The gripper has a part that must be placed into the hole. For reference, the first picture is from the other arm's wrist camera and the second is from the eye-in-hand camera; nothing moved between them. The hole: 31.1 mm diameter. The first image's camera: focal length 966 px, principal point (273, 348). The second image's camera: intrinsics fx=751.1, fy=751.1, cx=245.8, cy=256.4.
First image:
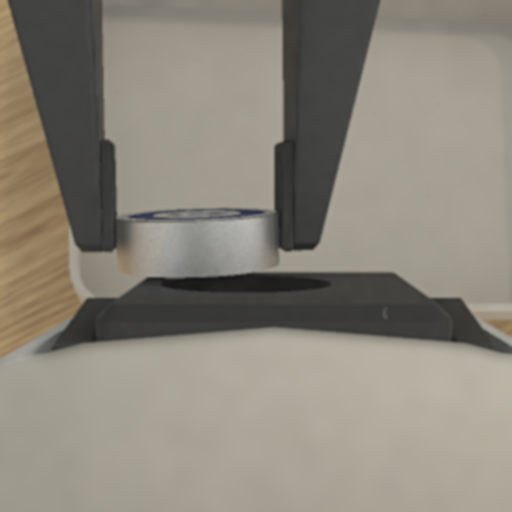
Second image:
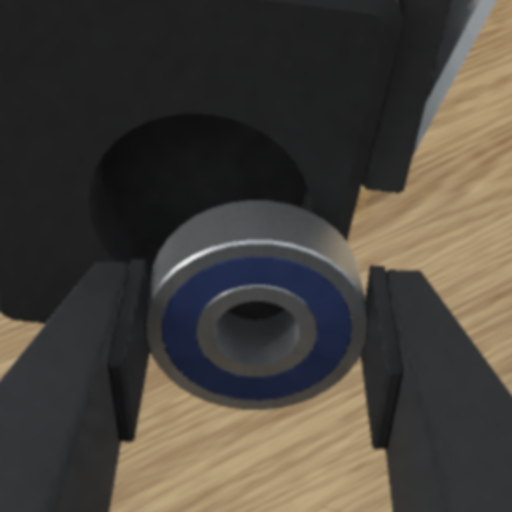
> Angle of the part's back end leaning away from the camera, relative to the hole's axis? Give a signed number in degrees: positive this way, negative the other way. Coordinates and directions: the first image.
-2.8
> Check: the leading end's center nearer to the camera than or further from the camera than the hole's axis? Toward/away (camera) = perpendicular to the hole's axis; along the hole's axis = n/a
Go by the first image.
Further
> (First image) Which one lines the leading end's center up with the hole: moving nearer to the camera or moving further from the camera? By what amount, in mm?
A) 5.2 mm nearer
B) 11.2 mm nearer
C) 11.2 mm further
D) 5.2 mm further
B
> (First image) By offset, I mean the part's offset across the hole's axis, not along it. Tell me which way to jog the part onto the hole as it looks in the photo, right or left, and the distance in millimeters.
Right, 8.7 millimeters
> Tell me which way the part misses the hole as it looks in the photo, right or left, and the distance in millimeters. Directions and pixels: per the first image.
Left, 8.7 millimeters
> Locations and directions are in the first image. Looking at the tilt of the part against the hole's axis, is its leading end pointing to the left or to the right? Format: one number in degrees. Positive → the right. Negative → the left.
1.8
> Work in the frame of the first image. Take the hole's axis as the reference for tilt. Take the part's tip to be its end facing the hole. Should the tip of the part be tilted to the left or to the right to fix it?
The tip should be tilted to the left.
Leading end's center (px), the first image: (199, 265)
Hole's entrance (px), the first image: (246, 283)
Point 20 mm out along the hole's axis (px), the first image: (245, 170)
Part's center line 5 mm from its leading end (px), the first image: (197, 239)
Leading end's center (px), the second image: (255, 289)
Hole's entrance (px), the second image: (199, 213)
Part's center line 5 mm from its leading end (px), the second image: (256, 311)
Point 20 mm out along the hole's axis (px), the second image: (186, 310)
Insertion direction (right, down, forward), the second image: [0.03, -0.62, 0.78]
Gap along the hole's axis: 2.4 mm
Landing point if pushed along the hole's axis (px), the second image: (255, 279)
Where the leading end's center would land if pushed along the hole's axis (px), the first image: (199, 278)
